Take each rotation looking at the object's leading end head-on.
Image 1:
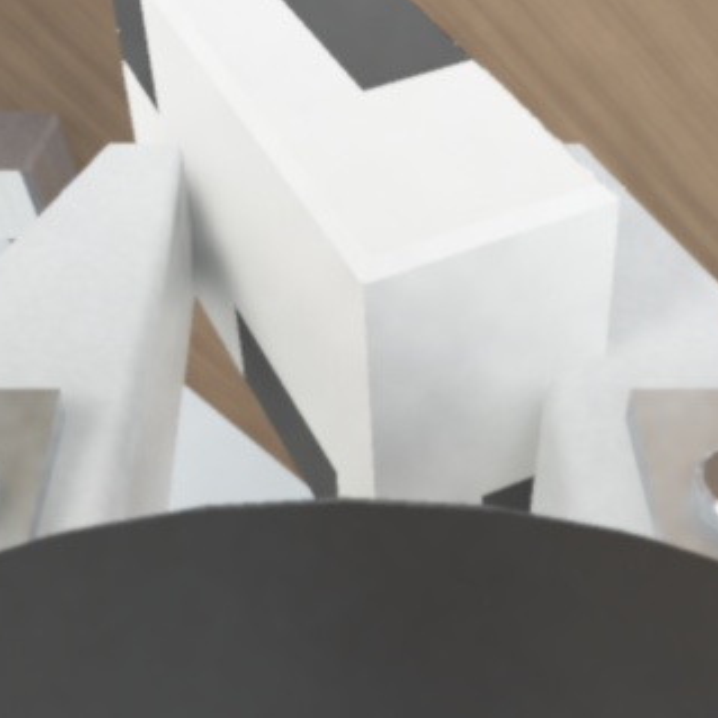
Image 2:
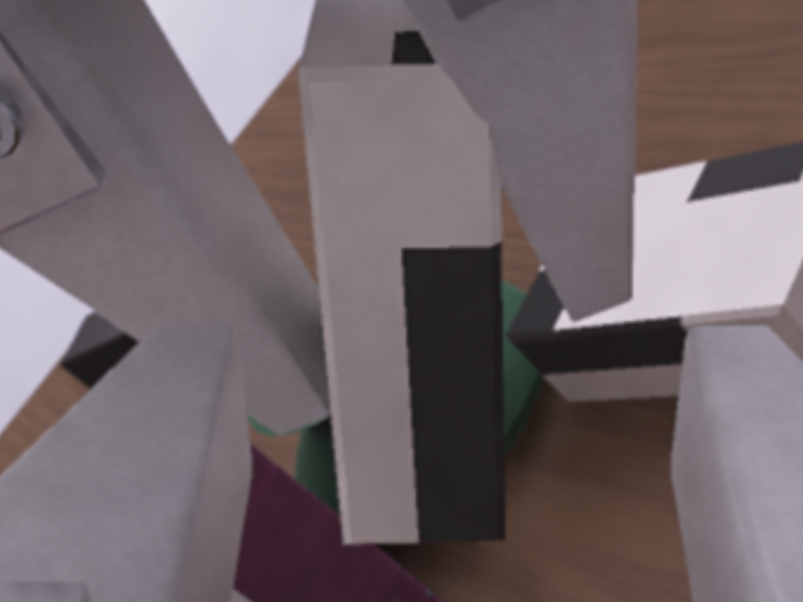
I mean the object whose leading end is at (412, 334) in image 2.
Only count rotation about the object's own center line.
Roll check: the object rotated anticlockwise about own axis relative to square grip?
no
